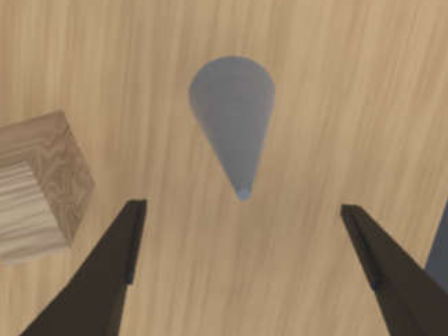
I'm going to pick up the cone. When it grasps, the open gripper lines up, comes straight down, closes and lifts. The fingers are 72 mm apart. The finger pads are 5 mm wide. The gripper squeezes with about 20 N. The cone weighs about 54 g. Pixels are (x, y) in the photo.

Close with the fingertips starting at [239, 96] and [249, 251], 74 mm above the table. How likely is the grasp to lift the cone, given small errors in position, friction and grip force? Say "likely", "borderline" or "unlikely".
borderline
